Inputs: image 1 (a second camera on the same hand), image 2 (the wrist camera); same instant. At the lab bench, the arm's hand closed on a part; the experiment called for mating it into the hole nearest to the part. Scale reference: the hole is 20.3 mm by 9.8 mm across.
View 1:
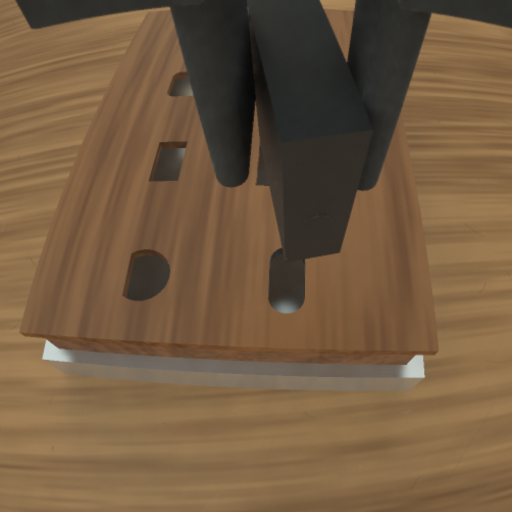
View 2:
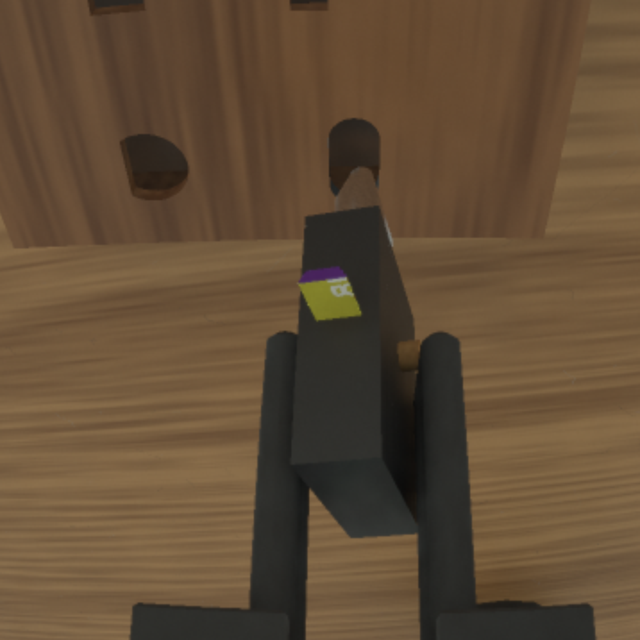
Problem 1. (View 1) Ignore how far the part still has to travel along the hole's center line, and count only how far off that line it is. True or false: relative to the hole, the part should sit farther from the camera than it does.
False
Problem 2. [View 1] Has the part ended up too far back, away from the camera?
Yes
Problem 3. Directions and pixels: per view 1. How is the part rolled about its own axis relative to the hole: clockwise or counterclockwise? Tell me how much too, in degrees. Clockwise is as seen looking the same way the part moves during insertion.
12.8° counterclockwise
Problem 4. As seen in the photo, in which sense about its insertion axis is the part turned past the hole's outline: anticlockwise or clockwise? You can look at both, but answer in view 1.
anticlockwise
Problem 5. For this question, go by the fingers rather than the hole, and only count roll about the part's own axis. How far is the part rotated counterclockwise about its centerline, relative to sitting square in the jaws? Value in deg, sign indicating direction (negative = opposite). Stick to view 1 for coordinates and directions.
12.8
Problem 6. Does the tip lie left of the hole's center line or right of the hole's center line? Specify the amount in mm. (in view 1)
1.7 mm right
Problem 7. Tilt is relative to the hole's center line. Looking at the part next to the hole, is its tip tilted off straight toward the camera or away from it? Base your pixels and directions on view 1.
Its tip is tilted off away from the camera.
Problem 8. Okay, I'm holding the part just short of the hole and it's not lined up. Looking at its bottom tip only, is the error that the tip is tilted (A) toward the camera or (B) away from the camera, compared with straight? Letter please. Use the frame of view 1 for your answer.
B
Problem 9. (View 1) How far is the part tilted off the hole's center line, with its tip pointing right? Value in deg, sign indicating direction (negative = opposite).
1.0
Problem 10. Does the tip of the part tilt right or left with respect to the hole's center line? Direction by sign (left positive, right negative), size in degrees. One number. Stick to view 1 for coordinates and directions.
-1.0
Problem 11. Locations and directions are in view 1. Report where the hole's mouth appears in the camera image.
(287, 278)
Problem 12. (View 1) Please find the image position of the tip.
(296, 230)
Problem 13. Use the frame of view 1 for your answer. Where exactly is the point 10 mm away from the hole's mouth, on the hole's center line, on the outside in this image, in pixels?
(287, 260)
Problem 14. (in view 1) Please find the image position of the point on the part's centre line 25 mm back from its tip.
(297, 177)
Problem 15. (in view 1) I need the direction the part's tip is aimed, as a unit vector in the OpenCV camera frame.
[0.00, 0.29, 0.96]
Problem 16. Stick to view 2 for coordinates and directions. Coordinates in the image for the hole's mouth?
(354, 162)
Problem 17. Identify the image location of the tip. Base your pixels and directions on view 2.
(365, 184)
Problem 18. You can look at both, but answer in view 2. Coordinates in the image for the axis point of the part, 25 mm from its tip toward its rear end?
(364, 302)
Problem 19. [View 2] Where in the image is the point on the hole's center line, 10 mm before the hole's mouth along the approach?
(354, 193)
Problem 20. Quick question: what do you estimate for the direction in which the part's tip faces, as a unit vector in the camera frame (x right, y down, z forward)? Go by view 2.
[-0.01, -0.85, 0.53]
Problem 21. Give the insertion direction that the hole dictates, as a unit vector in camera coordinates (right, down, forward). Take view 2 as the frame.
[-0.03, -0.75, 0.66]
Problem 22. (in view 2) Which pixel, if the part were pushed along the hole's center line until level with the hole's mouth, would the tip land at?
(363, 137)
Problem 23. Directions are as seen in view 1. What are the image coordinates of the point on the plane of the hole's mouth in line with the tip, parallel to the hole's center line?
(294, 260)
